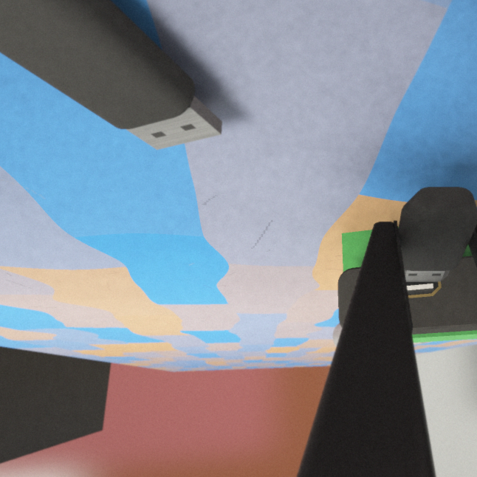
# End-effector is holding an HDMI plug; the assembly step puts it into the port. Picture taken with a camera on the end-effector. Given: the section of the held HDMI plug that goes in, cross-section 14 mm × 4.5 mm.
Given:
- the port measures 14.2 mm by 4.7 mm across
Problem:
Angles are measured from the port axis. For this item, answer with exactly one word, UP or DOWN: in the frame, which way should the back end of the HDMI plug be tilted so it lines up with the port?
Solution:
DOWN
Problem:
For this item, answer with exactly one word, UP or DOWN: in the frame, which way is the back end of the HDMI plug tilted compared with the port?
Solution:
UP
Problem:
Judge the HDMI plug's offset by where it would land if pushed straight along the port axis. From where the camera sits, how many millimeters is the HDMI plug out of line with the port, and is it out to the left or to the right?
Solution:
3 mm, to the right
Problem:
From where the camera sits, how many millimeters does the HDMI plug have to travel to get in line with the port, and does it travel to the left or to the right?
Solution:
3 mm, to the left
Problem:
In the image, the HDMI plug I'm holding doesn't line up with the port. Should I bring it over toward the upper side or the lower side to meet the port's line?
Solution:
lower
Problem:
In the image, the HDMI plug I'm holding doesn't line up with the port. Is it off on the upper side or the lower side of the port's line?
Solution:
upper
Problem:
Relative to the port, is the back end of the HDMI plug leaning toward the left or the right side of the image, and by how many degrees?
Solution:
Toward the right side, 13 degrees
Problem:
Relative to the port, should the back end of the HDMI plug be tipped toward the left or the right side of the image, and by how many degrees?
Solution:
Toward the left side, 13 degrees
